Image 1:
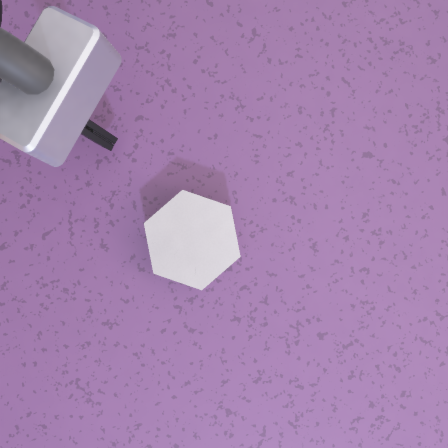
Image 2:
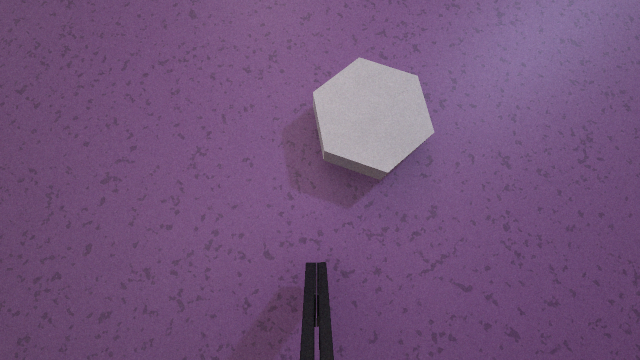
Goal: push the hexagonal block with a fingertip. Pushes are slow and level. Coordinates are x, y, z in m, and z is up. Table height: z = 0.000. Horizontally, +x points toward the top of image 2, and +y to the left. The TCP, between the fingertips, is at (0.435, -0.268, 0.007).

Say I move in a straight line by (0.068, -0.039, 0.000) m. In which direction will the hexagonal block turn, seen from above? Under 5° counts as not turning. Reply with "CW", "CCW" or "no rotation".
CCW

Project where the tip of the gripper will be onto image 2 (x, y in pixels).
(397, 127)

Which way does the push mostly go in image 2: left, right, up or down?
up

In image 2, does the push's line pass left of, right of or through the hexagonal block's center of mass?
Right of it

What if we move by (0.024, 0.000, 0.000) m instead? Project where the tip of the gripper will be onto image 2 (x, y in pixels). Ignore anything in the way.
(316, 218)
